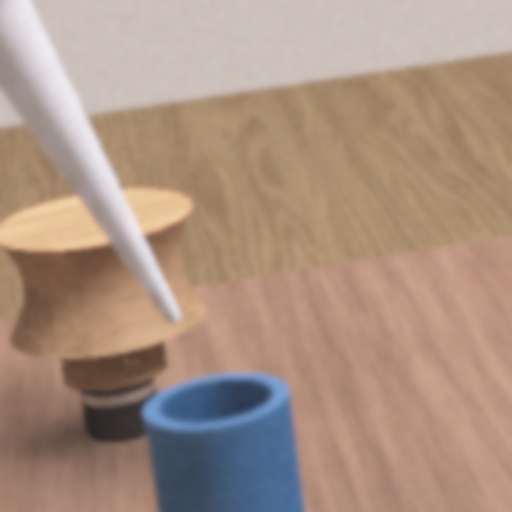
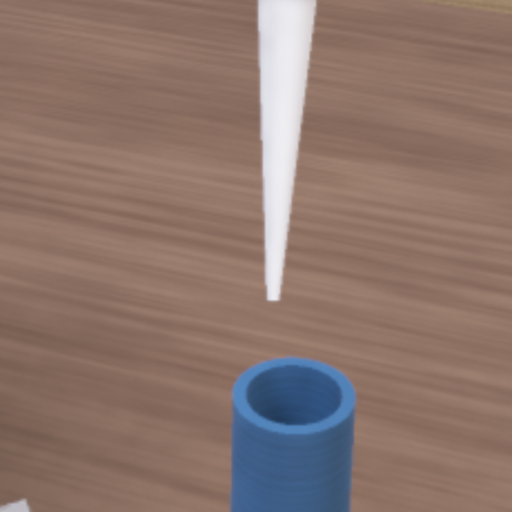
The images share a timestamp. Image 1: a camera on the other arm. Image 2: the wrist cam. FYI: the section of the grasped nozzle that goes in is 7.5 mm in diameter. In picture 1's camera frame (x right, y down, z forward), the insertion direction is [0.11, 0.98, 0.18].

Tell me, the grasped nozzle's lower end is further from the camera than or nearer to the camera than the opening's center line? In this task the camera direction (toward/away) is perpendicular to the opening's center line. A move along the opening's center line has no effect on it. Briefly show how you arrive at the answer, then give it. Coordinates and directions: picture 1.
Picture 1: lower end at x=174, y=319, opening at x=216, y=400
Picture 2: lower end at x=273, y=299, opening at x=294, y=394
Let g be the gap along the axis, d the offset away from picture 1's camera, and s the offset to the right in picture 1
s ≈ -3.1 mm
In picture 1 it looks 8.6 mm out along the axis: 0.94 g + 0.35 d = 8.6
In picture 2 it looks -3.0 mm across the axis (right is positive): 0.95 d - 0.32 s = -3.0
Solving: g = 10.7 mm, d = -4.2 mm
Answer: nearer

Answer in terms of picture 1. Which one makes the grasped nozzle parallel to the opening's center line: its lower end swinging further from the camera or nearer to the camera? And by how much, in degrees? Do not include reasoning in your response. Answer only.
6° nearer

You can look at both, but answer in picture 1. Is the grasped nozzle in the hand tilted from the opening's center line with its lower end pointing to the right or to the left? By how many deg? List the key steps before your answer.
Lower end at x=174, y=319
30 mm back along its center line: x=26, y=70
If it were straight, that would be at x=133, y=27
The difference has a component of 110.9 px to the left
At about 10.5 px/mm, that's 110.9 / 10.5 = 10.6 mm
Its back end leans asin(10.6 / 30) = 21° that way, so its lower end points to the right
Answer: 21° right

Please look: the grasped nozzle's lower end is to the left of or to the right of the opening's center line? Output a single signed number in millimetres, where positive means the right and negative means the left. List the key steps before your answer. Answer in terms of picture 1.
Lower end at x=174, y=319, opening at x=216, y=400
Gap along the axis ≈ 10.7 mm
Pushed straight in, it lands at x=188, y=419
Its miss has a component of 30.2 px to the left
Scale that way ≈ 9.87 px/mm
Offset = 30.2 / 9.87 = 3.1 mm
Answer: -3.1
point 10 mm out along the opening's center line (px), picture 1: x=203, y=308
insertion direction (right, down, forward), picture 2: [-0.02, 0.94, 0.35]
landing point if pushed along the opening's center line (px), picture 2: x=271, y=372

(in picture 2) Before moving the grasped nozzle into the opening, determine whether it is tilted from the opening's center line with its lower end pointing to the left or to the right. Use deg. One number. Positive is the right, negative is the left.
-1
